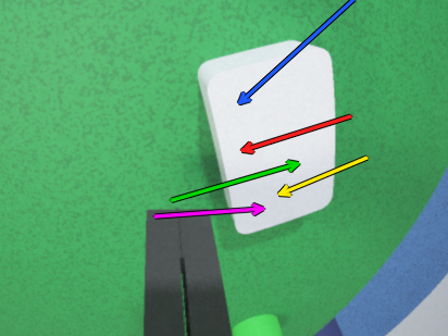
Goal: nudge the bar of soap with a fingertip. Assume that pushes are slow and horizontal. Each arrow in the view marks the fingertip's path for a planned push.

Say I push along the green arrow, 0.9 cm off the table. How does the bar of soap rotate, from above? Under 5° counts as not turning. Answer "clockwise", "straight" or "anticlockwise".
anticlockwise
